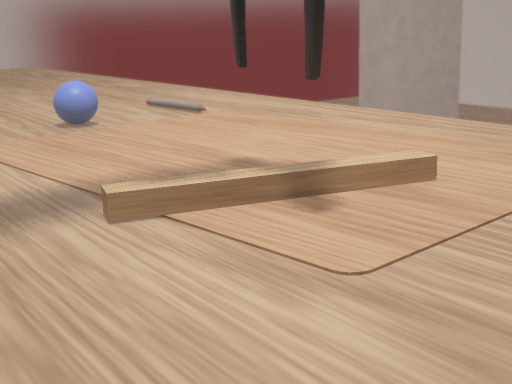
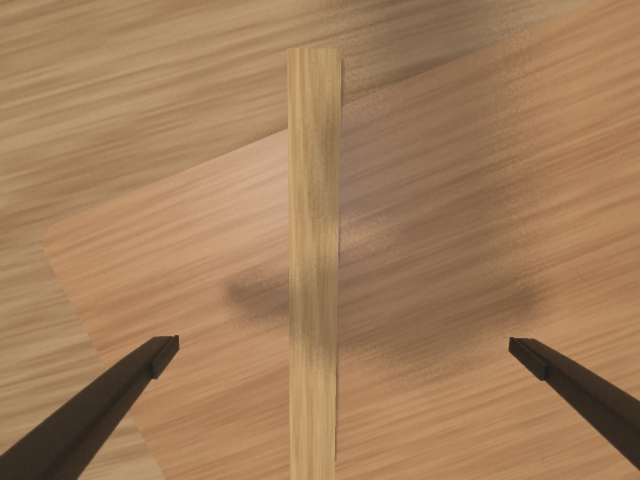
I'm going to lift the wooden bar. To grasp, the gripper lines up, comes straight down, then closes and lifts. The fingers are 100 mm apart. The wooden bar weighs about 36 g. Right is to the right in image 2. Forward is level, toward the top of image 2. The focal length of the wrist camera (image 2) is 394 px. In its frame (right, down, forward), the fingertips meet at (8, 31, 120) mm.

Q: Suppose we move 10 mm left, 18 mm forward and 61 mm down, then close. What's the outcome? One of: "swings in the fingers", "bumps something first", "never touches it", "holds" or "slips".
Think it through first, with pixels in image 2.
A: Open fingertips: (201, 245) and (423, 247)
Their height above the table: 6 mm
Way in: clear.
The fingers overlap it by 9 mm from their tips.
Width at the pads: 20 mm
Once gripped, the pads press on it head-on.
Weight: about 36 g
Center of mass: (313, 281), 16 mm horizontally from the middle of where it's gripped
The pads can hold that.
Answer: holds

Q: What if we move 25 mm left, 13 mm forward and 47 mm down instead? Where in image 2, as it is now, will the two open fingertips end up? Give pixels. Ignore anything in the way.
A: (154, 264) and (396, 267)

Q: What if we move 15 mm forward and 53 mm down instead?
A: (219, 255) and (451, 257)

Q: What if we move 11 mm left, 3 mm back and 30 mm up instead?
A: (88, 409) and (523, 410)

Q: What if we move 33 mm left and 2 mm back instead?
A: (69, 348) and (400, 349)

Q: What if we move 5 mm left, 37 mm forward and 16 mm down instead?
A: (174, 212) and (479, 216)

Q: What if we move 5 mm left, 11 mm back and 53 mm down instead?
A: (209, 313) and (436, 314)

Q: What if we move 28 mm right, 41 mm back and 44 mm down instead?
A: (284, 386) and (514, 387)

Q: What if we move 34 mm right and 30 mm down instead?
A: (296, 307) and (559, 309)
